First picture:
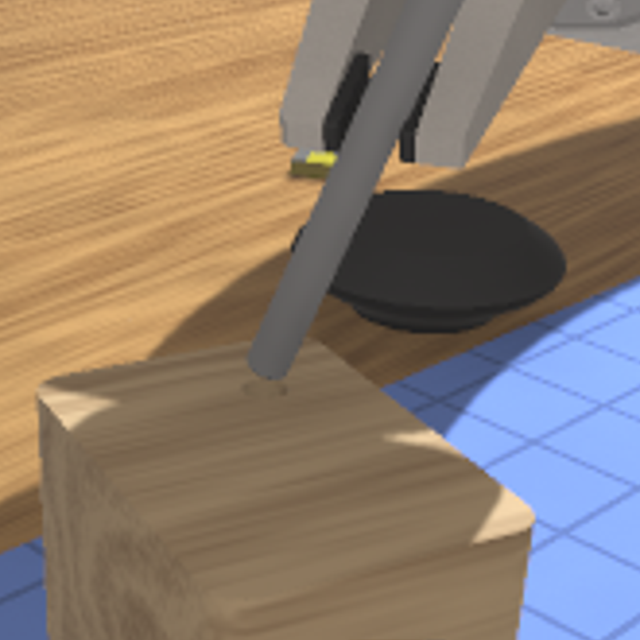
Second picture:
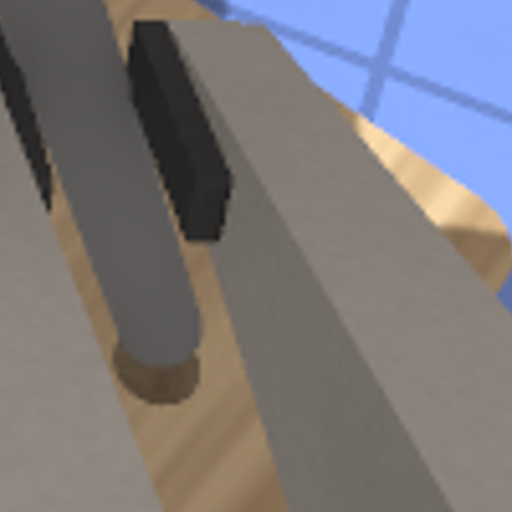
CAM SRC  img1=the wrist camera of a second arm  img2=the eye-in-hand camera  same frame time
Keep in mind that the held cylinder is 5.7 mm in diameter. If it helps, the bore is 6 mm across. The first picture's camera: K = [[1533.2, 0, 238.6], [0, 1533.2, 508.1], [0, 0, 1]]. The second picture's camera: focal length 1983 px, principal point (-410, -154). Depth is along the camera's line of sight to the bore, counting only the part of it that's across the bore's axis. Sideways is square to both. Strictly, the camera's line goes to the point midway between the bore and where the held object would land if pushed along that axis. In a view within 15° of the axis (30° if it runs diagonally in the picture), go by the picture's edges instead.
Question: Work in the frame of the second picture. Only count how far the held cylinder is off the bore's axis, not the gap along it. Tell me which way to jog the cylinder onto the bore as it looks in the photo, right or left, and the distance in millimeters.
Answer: Right, 0.8 millimeters
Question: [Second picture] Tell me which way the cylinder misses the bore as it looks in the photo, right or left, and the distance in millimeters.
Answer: Left, 0.8 millimeters
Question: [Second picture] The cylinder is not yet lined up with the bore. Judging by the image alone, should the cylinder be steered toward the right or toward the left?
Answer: Toward the right
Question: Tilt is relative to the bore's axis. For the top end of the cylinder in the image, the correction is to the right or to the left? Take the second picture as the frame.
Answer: right
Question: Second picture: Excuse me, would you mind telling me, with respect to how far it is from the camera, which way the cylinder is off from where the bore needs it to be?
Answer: Too far from the camera
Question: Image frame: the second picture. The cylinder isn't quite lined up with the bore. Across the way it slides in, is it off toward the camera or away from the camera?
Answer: away
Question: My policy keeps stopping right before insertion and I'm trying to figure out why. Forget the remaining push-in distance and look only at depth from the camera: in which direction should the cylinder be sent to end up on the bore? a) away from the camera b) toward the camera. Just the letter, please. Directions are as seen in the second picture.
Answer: b
